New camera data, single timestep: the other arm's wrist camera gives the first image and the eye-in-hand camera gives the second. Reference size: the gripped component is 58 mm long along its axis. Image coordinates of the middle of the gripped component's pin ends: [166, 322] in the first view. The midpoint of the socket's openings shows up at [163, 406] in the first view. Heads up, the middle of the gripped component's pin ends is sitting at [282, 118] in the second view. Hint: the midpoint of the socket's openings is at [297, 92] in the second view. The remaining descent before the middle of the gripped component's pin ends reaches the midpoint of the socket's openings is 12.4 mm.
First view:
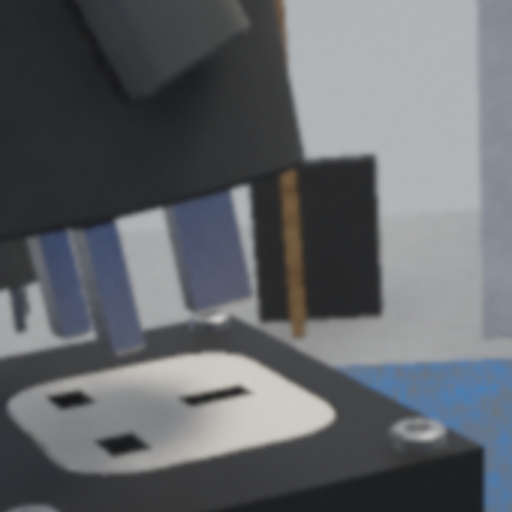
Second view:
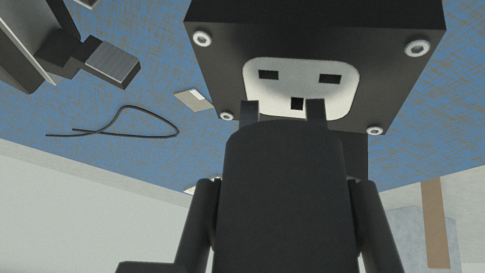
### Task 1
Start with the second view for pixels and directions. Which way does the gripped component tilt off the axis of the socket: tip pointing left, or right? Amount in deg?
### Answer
Left, 8°
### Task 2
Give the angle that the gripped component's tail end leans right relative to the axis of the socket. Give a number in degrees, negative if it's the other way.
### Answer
8
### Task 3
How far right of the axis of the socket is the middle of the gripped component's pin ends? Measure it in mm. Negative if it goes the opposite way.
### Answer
-4.4
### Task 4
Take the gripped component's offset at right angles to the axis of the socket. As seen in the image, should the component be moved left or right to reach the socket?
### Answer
Right
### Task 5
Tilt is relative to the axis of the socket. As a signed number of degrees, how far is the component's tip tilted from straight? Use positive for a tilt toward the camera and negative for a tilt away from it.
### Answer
-5°
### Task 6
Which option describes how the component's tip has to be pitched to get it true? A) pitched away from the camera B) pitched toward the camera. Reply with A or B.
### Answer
B
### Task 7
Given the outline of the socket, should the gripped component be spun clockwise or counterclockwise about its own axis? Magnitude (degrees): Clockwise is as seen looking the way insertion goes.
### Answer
0°
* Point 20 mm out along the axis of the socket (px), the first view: [147, 256]
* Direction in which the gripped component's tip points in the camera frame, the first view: [0.22, 0.93, 0.29]
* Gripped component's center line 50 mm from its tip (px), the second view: [283, 260]
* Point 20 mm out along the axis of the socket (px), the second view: [291, 137]
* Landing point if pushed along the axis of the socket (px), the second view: [286, 92]
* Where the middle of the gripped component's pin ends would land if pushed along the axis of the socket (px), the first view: [175, 415]
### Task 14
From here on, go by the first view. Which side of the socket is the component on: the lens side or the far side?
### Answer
the lens side
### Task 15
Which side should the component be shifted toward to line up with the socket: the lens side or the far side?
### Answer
the far side
